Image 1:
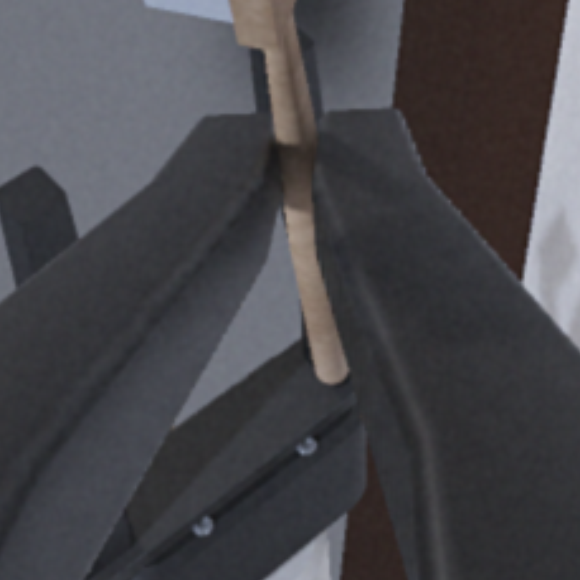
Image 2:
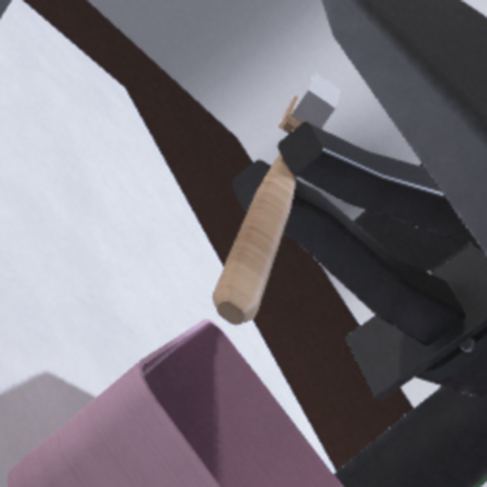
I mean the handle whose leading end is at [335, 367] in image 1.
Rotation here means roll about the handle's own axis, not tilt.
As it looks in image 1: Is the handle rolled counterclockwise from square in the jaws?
No
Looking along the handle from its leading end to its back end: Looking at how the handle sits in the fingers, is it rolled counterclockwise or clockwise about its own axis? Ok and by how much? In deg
15° counterclockwise
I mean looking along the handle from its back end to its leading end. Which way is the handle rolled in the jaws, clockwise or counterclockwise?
Clockwise
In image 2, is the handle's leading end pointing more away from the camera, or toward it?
Toward
